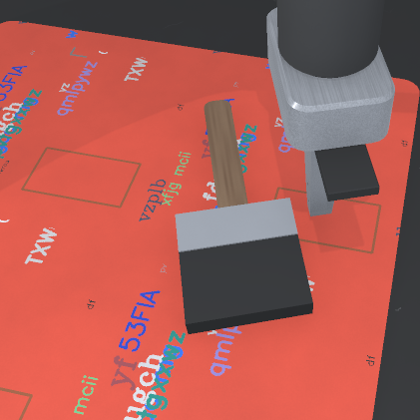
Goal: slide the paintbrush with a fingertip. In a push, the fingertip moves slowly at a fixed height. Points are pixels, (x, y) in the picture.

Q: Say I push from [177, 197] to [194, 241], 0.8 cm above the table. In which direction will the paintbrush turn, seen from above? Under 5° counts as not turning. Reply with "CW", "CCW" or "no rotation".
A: CCW
